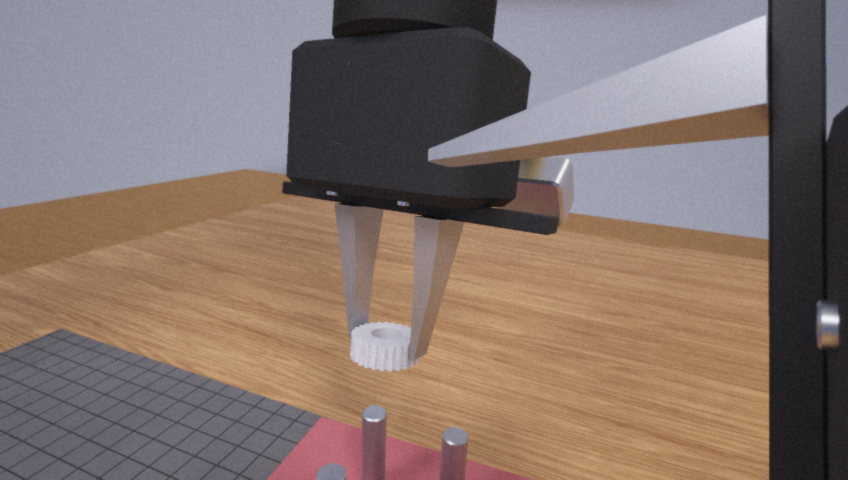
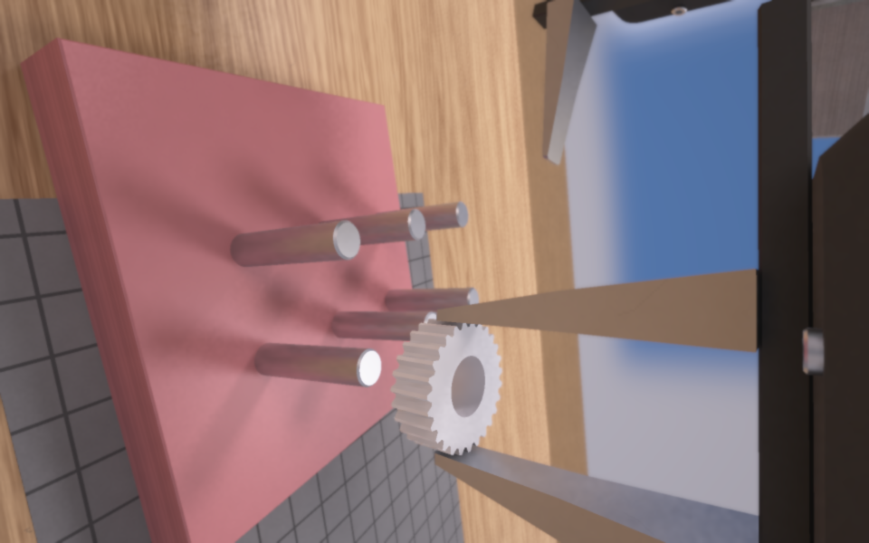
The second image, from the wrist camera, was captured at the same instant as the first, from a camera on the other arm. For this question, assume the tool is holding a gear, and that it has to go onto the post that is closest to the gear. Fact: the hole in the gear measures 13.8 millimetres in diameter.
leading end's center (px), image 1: (385, 356)
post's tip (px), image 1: (374, 412)
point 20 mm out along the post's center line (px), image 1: (375, 372)
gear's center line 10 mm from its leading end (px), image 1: (386, 334)
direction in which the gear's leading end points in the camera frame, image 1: [-0.09, 0.98, 0.15]
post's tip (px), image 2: (370, 367)
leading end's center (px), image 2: (434, 379)
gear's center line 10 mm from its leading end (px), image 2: (468, 386)
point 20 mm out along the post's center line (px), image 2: (431, 373)
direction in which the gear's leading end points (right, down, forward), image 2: [-0.78, 0.00, 0.62]
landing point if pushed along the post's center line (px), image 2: (355, 371)
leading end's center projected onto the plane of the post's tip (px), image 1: (383, 404)

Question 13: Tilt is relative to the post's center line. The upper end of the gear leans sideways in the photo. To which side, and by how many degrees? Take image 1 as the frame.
Right, 3.4°

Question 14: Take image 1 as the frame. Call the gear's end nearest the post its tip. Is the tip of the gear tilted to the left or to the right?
The tip is tilted to the left.

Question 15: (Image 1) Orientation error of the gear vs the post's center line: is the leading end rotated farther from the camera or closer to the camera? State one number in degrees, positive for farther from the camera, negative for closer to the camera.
-8.5

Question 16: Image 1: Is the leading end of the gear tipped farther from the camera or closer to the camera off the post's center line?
closer

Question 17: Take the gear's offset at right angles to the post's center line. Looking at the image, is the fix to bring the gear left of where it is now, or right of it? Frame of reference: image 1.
The fix is to bring it left.

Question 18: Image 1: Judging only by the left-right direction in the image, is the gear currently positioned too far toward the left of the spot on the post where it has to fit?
No

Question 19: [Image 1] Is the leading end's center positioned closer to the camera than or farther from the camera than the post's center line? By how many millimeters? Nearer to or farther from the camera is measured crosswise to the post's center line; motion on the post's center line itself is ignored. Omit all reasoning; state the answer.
farther, 5.3 mm
